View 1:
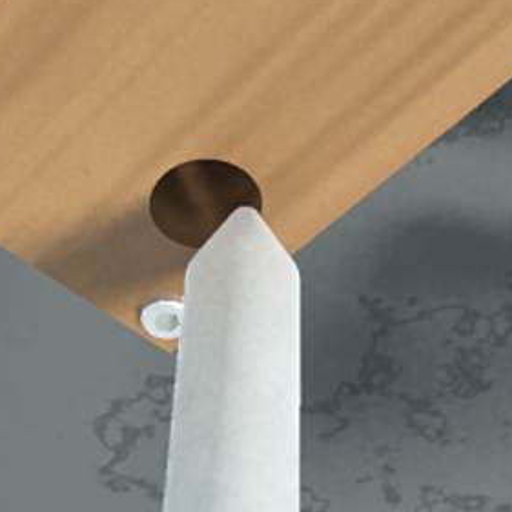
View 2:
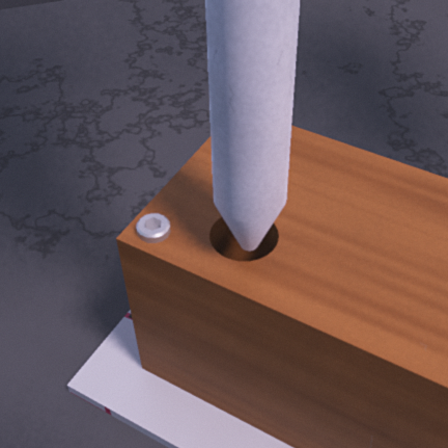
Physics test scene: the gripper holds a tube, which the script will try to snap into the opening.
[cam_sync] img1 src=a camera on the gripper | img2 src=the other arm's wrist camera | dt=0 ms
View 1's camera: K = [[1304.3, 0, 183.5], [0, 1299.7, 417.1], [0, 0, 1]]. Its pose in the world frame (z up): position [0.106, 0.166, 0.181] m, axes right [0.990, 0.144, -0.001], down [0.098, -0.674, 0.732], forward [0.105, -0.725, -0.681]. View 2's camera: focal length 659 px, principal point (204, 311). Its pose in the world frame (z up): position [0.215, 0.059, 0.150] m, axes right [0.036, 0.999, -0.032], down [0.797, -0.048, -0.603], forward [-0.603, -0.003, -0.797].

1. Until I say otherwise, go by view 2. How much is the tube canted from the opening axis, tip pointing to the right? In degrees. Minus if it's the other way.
1

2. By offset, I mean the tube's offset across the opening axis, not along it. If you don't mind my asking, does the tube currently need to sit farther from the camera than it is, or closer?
farther

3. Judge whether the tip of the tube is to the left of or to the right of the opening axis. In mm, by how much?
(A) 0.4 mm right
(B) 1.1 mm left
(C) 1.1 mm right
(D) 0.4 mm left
C

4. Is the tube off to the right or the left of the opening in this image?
The right

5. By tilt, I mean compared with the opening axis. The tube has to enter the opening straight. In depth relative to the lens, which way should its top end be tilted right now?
Toward the lens

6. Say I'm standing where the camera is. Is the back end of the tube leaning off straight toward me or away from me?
Away

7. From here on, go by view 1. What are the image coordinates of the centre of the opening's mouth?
(205, 205)

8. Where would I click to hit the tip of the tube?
(245, 217)

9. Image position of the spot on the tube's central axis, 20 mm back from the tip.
(240, 329)

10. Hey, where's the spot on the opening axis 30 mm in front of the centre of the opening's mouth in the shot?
(208, 378)

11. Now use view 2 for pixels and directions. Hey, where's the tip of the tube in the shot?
(249, 244)

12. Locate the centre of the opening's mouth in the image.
(244, 235)

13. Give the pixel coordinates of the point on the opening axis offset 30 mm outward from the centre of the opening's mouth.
(247, 108)

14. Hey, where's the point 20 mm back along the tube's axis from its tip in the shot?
(250, 159)

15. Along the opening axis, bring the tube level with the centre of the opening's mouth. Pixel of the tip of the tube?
(248, 252)

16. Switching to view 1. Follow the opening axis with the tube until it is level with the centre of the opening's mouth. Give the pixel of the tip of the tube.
(244, 205)
